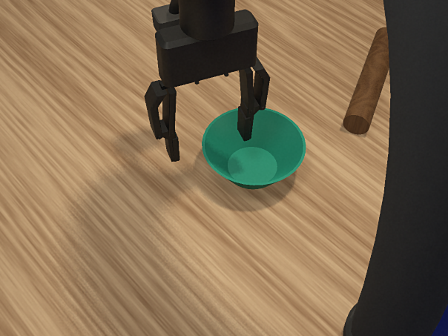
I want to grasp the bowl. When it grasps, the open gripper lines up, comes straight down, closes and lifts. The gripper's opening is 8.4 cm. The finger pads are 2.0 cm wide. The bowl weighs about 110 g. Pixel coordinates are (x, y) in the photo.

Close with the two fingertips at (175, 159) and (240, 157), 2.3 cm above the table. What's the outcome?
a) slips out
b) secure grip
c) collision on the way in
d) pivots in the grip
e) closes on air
d
